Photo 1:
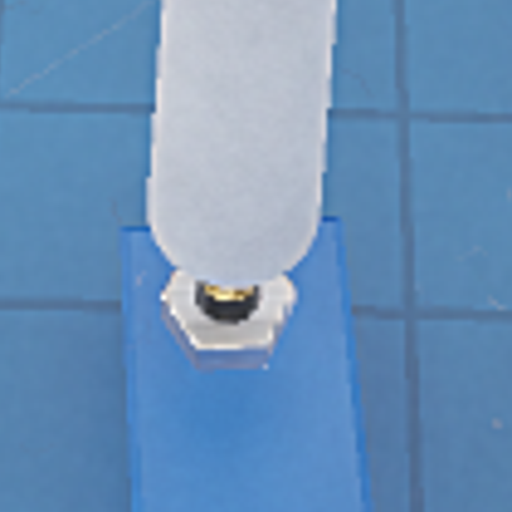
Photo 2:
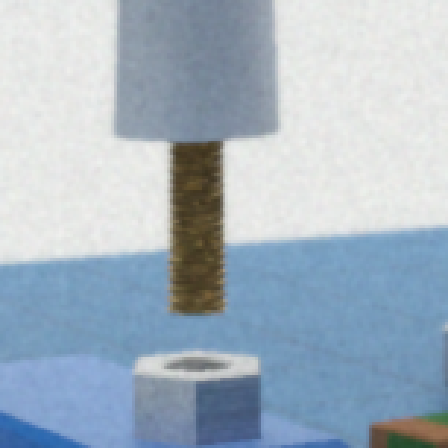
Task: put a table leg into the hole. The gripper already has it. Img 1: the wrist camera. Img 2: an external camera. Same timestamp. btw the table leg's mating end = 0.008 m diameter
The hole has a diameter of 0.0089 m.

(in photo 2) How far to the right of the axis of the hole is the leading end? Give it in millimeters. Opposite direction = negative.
0.0
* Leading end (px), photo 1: (228, 274)
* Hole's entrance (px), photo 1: (228, 290)
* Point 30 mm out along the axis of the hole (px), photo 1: (235, 202)
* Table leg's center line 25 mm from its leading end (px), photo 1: (234, 200)
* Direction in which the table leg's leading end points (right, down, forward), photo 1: [-0.01, 0.47, 0.88]
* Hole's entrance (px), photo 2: (197, 364)
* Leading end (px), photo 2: (197, 311)
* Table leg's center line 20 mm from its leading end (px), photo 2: (196, 158)
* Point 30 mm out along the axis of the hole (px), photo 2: (196, 134)
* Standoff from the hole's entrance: 6.9 mm
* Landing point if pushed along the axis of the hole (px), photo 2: (197, 363)
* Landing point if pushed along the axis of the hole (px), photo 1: (227, 293)
